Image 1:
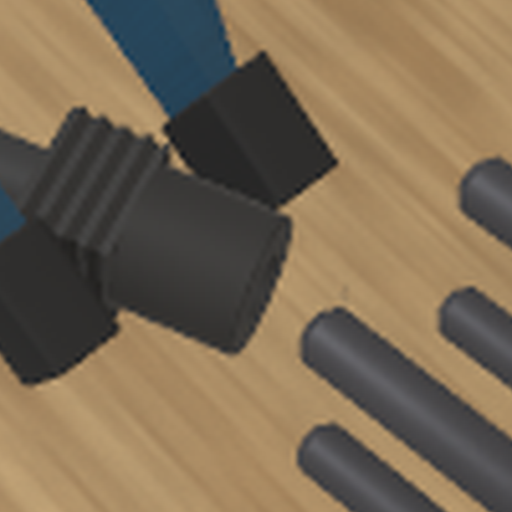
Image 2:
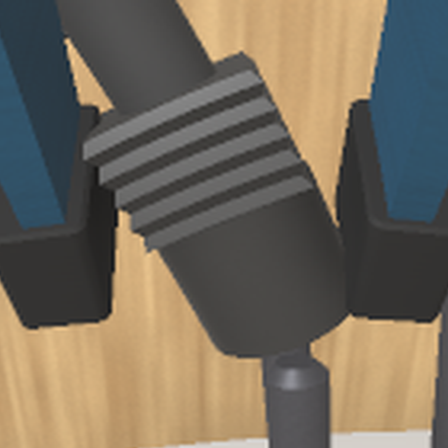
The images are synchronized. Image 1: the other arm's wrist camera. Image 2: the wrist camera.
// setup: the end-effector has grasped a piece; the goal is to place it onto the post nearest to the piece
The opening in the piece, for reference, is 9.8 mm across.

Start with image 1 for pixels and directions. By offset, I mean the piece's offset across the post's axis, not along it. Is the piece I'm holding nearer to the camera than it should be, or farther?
It's nearer than it should be.

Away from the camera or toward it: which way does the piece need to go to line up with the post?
away

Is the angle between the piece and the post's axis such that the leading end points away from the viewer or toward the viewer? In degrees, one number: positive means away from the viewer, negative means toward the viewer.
12
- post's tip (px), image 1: (313, 327)
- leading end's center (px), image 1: (263, 288)
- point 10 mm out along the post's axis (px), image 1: (257, 283)
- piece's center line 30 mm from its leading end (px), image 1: (58, 200)
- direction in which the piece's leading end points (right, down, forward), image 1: [0.91, 0.41, -0.08]
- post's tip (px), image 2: (295, 361)
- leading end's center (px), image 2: (285, 312)
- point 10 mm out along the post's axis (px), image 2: (291, 294)
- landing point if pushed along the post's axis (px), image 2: (289, 367)
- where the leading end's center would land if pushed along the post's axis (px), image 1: (308, 324)

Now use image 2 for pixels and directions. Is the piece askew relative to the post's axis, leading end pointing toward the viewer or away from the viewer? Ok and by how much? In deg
away, 5°

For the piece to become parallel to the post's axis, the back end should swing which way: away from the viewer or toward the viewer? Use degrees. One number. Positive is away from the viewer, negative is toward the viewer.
5
